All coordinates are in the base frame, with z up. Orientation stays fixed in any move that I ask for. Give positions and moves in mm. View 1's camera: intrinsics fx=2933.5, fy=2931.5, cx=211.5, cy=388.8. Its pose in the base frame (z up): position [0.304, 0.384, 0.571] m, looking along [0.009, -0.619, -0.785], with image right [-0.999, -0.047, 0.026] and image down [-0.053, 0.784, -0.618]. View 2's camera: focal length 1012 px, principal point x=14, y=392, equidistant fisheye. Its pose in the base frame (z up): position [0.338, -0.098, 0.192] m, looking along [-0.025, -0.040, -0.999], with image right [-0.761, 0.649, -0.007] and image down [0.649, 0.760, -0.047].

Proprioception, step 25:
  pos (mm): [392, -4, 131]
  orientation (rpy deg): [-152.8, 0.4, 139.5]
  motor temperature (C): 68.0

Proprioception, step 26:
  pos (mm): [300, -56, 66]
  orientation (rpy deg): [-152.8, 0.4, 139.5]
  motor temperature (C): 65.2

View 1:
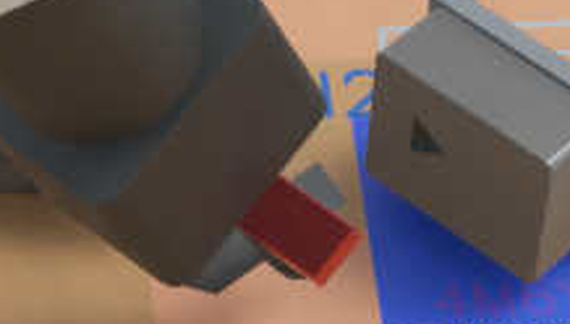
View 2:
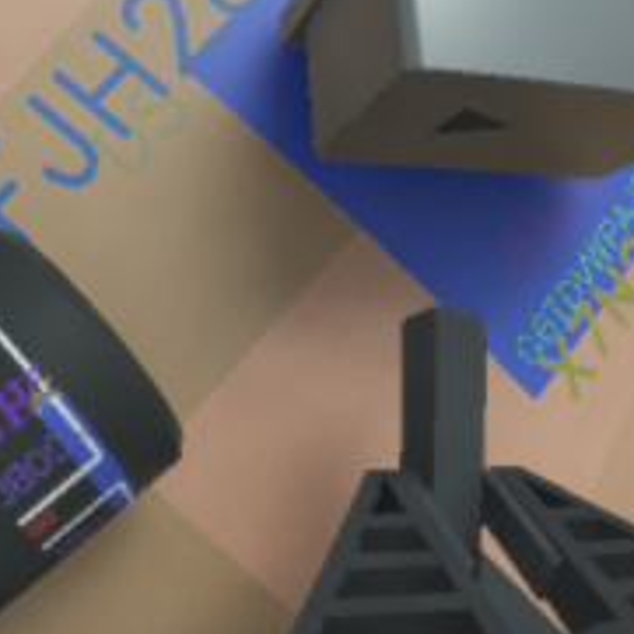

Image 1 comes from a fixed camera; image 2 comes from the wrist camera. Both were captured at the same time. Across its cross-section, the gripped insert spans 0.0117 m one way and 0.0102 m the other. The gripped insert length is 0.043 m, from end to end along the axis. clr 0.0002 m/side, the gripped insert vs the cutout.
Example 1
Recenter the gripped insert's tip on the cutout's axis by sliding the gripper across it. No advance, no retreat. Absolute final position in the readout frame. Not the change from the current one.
[295, -52, 66]

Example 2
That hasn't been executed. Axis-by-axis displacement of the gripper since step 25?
[-92, -52, -65]

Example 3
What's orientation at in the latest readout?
[-152.8, 0.4, 139.5]

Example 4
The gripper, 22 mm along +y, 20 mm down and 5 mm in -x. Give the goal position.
[295, -34, 46]
